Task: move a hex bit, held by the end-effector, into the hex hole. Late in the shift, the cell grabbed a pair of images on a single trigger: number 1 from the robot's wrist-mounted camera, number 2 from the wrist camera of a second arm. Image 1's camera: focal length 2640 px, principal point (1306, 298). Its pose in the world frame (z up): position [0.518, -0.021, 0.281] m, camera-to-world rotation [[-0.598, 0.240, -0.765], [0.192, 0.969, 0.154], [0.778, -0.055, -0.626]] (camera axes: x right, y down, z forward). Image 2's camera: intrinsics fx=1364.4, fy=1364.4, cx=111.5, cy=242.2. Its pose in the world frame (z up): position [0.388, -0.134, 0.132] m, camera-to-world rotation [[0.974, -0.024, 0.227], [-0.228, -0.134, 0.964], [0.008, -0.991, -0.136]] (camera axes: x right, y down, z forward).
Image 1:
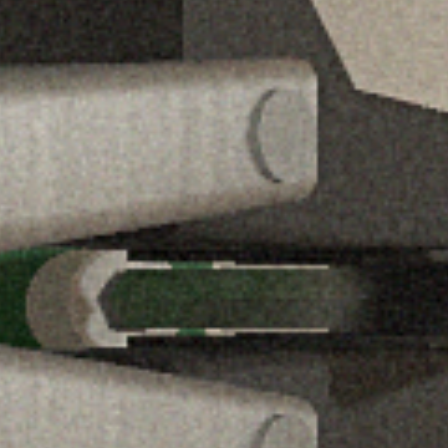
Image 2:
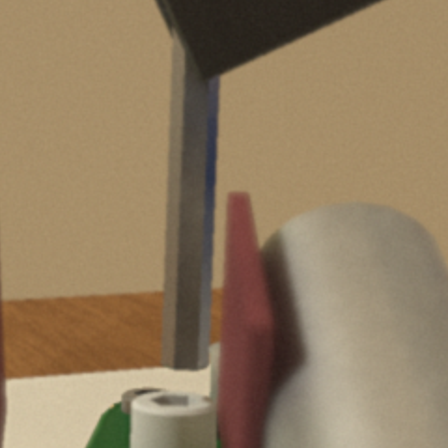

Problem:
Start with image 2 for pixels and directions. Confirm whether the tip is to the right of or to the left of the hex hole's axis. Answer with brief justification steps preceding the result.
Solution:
Tip at (184, 367), hex hole at (174, 400)
Gap along the axis ≈ 3.3 mm
Pushed straight in, it lands at (184, 400)
Its miss has a component of 10.1 px to the right
Scale that way ≈ 10.19 px/mm
Offset = 10.1 / 10.19 = 1.0 mm
=> Right
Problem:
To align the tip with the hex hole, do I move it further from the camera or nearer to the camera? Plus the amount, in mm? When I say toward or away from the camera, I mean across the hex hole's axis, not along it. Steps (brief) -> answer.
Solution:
Image 2: tip at (184, 367), hex hole at (174, 400)
Image 1: tip at (139, 298), hex hole at (129, 302)
Let g be the gap along the axis, d the offset away from image 2's camera, and s the offset to the right in image 2
s ≈ 1.0 mm
In image 2 it looks 3.2 mm out along the axis: 0.97 g + 0.25 d = 3.2
In image 1 it looks -0.2 mm across the axis (down is positive): 0.99 d - 0.14 s = -0.2
Solving: g = 3.3 mm, d = -0.1 mm
=> 0.1 mm further
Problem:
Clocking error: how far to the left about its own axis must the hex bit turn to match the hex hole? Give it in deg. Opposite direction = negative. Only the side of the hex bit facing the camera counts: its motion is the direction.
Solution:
6
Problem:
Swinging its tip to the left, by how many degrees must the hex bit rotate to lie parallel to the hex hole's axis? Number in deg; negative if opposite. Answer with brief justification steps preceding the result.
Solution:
Tip at (184, 367)
20 mm back along its center line: (192, 163)
If it were straight, that would be at (187, 163)
The difference has a component of 4.6 px to the right
At about 10.41 px/mm, that's 4.6 / 10.41 = 0.4 mm
Its tail end leans asin(0.4 / 20) = 1° that way, so its tip points to the left
=> -1
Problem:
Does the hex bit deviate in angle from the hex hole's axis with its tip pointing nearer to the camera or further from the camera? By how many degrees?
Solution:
3 degrees nearer
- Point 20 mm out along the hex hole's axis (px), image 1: (280, 286)
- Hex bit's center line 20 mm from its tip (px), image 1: (286, 298)
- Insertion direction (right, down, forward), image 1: [-0.78, 0.05, 0.63]
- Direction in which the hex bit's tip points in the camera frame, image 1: [-0.76, 0.00, 0.65]
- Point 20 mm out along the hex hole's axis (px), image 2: (177, 197)
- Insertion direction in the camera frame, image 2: [-0.01, 0.99, 0.14]
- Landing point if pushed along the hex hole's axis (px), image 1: (116, 301)
